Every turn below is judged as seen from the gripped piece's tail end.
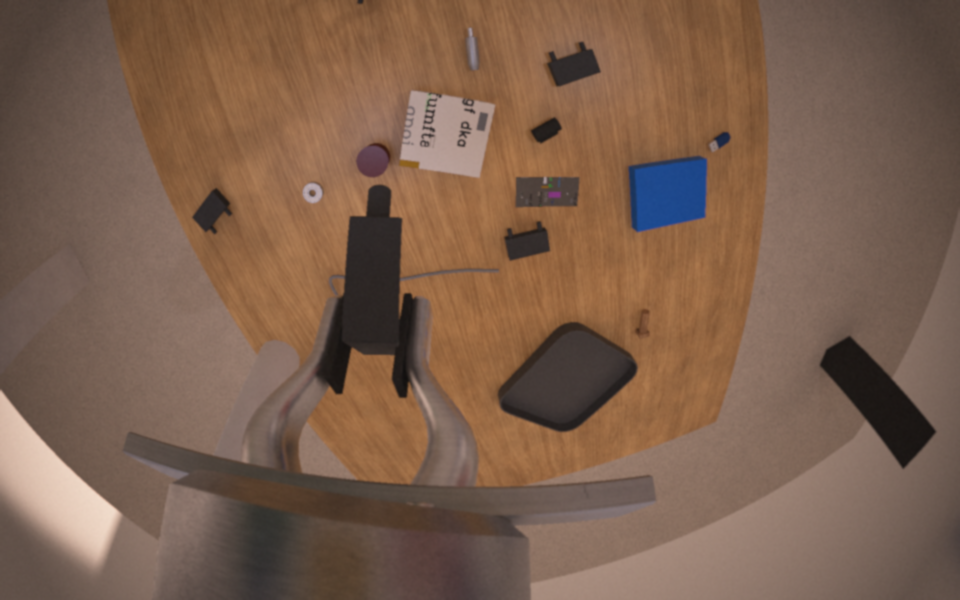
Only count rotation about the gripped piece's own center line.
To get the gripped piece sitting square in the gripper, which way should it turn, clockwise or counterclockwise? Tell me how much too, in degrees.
counterclockwise, 12 deg
